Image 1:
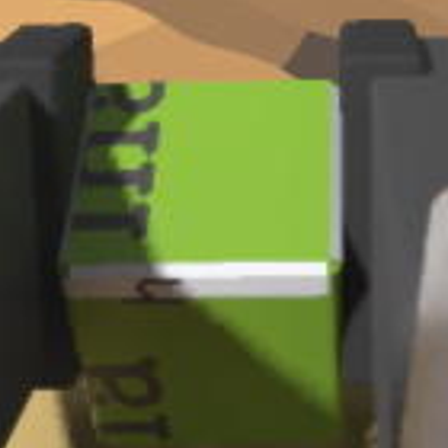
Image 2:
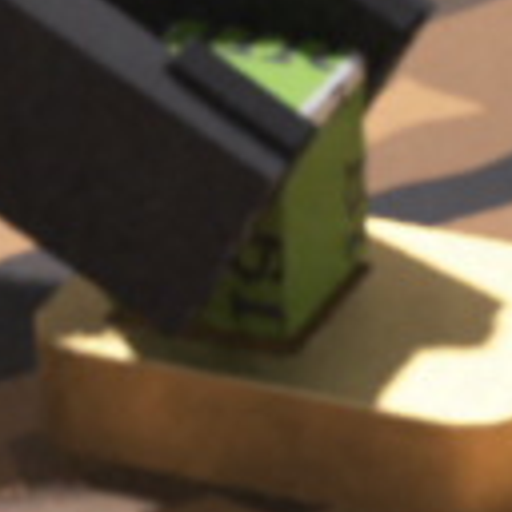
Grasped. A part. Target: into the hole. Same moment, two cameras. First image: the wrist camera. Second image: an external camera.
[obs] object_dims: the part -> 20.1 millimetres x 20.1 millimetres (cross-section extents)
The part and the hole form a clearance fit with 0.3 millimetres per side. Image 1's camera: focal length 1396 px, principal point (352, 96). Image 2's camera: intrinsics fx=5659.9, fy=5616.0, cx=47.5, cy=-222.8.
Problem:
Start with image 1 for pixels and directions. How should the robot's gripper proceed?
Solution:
It's lined up and straight, so push it straight in.

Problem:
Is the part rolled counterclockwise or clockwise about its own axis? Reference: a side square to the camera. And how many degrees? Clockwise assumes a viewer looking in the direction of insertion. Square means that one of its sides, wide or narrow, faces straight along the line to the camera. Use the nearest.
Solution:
clockwise, 8.3°
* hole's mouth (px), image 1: (227, 358)
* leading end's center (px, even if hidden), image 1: (227, 347)
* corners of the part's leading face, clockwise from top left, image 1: (129, 264), (335, 261), (336, 439), (106, 443)
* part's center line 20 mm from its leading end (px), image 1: (209, 190)
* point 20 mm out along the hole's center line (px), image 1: (210, 204)
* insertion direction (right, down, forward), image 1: [0.01, 0.73, 0.69]
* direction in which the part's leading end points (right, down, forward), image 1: [0.01, 0.72, 0.69]
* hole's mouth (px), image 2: (239, 292)
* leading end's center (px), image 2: (238, 278)
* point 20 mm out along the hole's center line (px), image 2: (231, 113)
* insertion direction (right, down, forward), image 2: [0.05, 0.91, 0.40]
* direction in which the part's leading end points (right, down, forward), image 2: [0.05, 0.92, 0.40]
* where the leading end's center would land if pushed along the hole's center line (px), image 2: (238, 292)
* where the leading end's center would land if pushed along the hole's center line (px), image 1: (228, 358)
